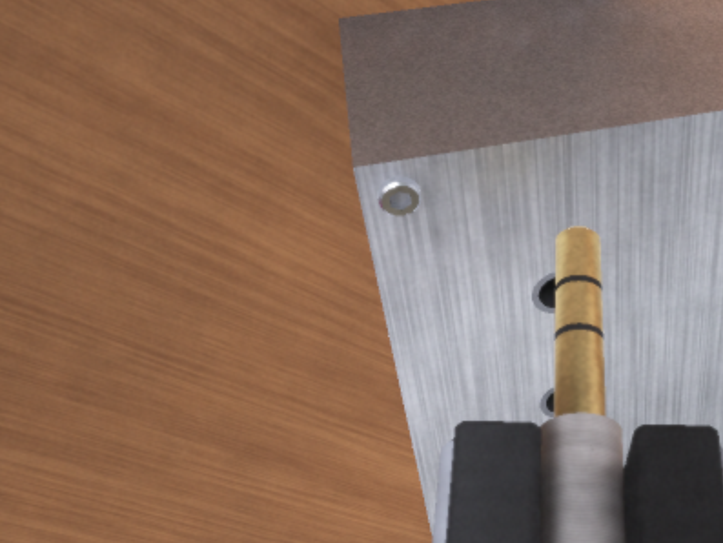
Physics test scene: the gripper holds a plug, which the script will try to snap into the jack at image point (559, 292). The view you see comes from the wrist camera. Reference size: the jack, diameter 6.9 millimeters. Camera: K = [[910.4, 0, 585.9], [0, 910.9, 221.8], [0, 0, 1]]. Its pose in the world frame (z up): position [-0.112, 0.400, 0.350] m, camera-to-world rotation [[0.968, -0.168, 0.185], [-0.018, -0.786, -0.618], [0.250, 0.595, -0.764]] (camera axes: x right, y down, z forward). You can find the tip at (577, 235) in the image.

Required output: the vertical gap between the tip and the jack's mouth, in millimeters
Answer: 9.9 mm

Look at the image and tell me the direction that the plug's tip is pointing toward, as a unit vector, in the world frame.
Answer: [0.23, 0.23, -0.94]

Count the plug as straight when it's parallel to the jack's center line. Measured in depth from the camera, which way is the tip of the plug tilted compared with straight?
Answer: Toward the camera

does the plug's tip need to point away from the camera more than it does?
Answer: yes

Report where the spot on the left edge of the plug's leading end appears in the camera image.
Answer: (562, 237)

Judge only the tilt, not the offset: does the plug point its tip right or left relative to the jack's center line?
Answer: right

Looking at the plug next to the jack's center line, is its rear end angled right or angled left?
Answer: left

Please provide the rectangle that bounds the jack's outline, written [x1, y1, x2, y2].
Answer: [538, 275, 579, 308]

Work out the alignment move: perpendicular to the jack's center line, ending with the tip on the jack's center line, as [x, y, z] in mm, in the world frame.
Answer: [-1.1, -19.3, 0.0]

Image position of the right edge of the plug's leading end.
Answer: (593, 233)

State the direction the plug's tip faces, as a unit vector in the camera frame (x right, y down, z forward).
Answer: [-0.02, -0.78, 0.62]

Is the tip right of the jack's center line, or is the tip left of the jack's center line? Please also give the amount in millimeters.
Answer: right, 5.6 mm

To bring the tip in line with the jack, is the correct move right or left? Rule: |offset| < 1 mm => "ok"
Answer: left

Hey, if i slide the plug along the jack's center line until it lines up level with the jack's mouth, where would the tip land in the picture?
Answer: (561, 195)

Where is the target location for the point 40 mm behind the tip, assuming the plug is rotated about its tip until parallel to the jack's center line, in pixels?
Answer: (667, 459)

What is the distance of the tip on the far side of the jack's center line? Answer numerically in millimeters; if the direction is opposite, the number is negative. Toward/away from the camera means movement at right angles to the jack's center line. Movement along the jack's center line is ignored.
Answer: -18.5

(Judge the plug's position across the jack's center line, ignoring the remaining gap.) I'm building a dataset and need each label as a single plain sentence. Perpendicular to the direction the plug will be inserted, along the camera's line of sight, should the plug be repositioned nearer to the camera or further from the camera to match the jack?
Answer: It should be repositioned further from the camera.

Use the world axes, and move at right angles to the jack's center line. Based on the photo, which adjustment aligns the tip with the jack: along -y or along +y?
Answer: -y

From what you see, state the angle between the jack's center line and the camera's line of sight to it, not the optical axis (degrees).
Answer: 44°

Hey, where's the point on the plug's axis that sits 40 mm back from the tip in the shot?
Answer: (581, 513)

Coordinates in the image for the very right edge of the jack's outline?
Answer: (579, 284)
